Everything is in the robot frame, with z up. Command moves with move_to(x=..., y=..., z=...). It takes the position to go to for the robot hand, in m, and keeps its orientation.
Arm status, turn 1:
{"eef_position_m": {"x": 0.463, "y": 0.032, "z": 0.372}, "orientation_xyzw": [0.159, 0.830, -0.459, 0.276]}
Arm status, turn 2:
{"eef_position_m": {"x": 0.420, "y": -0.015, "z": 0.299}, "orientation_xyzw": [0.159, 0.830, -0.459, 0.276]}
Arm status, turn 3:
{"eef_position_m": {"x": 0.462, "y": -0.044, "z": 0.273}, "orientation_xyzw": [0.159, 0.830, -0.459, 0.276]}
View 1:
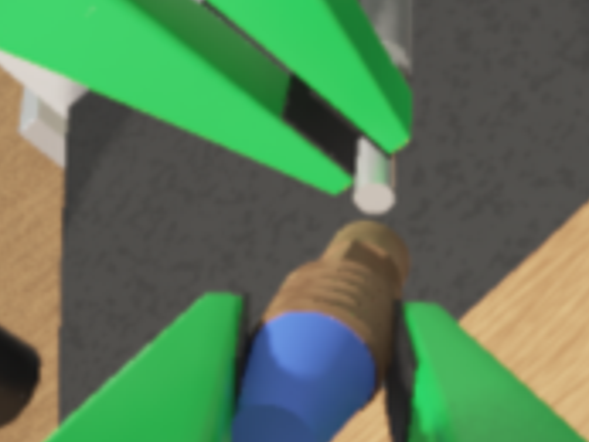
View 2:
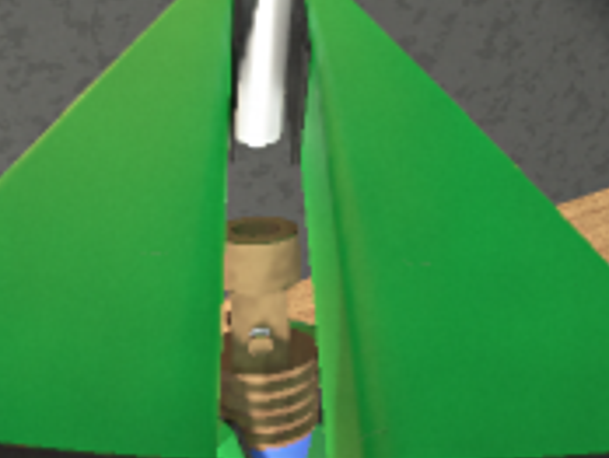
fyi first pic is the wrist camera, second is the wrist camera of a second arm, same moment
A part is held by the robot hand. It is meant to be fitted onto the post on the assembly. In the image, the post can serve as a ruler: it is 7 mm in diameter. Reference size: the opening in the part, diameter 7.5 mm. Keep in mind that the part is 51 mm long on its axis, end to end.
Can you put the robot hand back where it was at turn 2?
move_to(x=0.420, y=-0.015, z=0.299)
